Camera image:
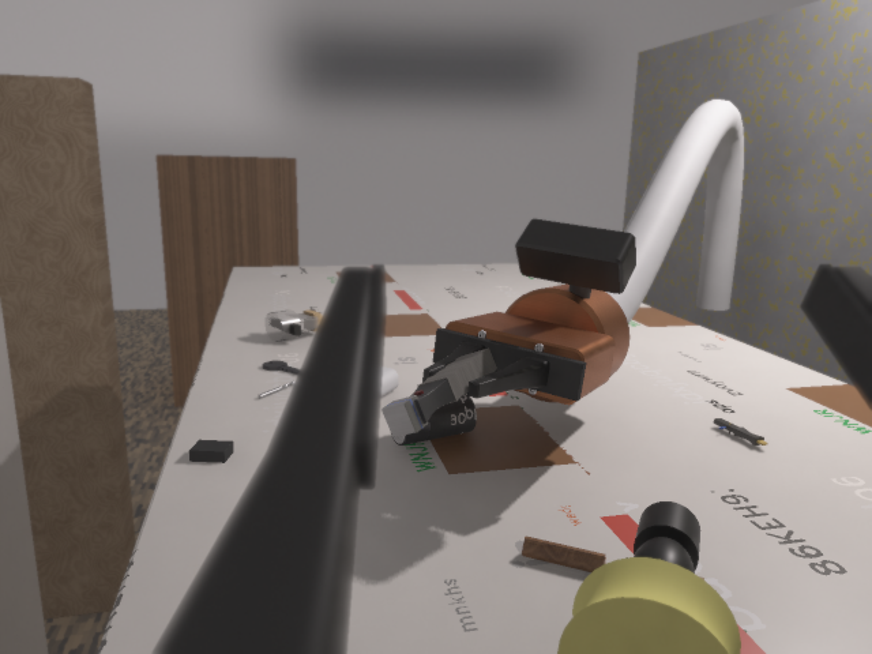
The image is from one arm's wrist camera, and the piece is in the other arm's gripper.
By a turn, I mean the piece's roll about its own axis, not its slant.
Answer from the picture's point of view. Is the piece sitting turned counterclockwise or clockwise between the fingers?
counterclockwise
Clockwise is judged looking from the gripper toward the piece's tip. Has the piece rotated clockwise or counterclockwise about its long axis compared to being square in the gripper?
clockwise
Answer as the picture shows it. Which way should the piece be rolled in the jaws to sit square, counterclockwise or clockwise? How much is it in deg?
clockwise, 28°
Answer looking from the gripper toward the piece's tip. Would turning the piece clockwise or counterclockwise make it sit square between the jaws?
counterclockwise
